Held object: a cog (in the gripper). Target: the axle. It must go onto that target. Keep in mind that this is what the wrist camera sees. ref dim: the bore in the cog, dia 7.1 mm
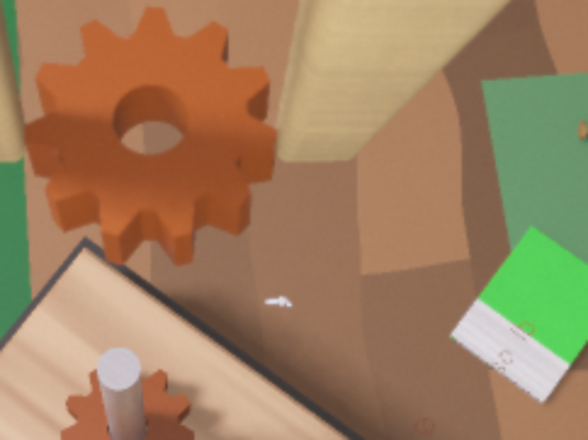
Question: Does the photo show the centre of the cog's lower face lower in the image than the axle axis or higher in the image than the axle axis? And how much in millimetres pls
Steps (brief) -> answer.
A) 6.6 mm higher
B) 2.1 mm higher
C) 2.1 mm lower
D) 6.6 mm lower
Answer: Lower end at (153, 154), axle at (118, 368)
Gap along the axis ≈ 82.0 mm
Pushed straight on, it lands at (160, 354)
Its miss has a component of 13.6 px toward the top of the picture
Scale that way ≈ 6.61 px/mm
Offset = 13.6 / 6.61 = 2.1 mm
So: B
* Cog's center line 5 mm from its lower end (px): (151, 133)
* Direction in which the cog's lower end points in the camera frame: [0.04, 0.39, 0.92]
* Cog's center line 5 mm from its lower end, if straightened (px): (152, 135)
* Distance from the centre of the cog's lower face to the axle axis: 6.6 mm
